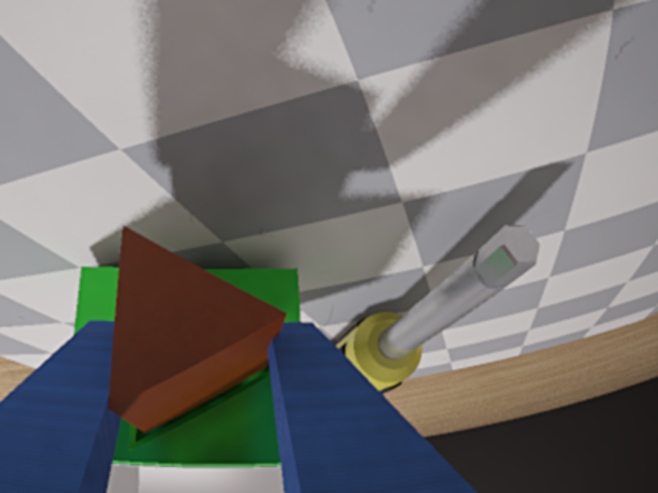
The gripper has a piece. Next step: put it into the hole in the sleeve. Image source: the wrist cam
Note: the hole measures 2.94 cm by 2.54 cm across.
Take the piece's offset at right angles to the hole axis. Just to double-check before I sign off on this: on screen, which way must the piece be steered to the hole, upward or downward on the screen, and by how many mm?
Upward, 1.1 mm

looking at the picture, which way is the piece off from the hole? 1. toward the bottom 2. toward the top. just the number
1

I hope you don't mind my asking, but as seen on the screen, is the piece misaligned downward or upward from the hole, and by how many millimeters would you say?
Downward, 1.1 mm
